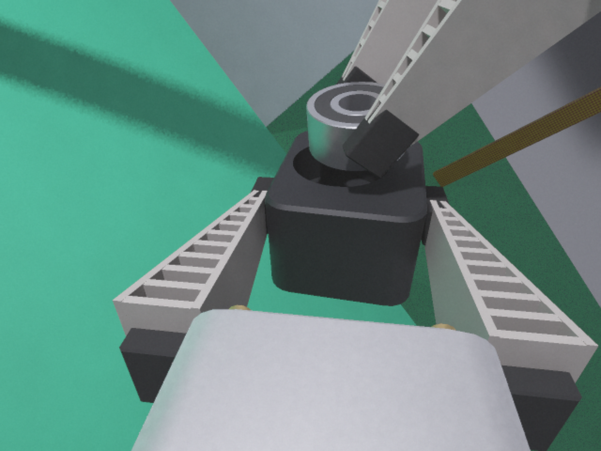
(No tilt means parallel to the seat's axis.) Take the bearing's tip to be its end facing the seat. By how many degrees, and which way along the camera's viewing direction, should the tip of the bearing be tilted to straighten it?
5° toward the camera
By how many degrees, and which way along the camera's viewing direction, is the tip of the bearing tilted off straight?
5° away from the camera
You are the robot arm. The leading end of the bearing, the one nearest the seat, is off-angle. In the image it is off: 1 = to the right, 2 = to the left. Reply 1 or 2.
1
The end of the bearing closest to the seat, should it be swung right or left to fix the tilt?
It should be swung left.
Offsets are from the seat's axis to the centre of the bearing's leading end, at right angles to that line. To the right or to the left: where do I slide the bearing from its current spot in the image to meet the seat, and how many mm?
To the left, 5.3 mm
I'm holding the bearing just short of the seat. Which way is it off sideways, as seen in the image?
Right.
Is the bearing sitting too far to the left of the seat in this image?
No
